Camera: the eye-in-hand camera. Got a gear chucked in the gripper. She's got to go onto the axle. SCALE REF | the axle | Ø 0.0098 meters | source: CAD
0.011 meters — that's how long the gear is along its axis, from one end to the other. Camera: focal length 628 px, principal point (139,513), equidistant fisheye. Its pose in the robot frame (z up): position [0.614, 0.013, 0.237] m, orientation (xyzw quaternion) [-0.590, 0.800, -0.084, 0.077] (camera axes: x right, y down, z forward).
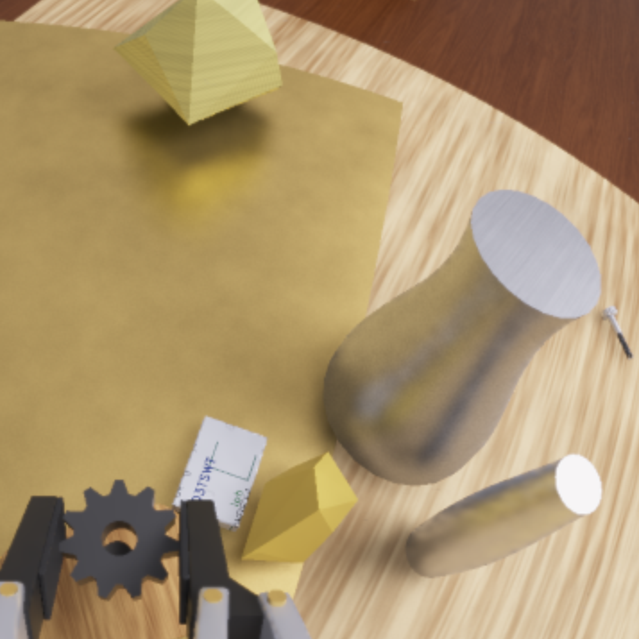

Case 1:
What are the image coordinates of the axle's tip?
(117,556)

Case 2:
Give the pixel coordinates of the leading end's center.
(121,545)

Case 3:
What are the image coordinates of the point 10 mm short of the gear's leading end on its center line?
(119,538)

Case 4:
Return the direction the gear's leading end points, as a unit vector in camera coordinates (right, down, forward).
[0.02, 0.22, 0.97]

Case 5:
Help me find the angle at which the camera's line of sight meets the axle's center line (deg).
9.7 deg

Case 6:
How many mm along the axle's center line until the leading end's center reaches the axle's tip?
Hard to tell from nearly end-on: about 0 to 7 mm. A look from the side would settle it.

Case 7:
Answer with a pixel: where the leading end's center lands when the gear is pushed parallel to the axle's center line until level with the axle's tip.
(121,545)

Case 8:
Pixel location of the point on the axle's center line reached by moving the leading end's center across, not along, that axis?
(117,556)

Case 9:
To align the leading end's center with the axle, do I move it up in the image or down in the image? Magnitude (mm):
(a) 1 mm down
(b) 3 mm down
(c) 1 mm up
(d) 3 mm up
b

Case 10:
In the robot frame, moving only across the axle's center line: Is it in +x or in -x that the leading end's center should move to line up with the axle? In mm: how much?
-x, 3 mm

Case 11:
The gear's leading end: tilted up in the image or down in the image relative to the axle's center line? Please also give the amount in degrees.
0.0 deg

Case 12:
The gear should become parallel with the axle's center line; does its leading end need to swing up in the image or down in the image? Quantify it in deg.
0.0 deg

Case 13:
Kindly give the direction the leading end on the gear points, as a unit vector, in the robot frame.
[0.00, 0.00, -1.00]

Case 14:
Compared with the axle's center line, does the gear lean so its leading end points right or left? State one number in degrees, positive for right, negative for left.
0.0

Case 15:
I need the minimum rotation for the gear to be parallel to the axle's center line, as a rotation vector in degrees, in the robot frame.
[0, 0, 0]
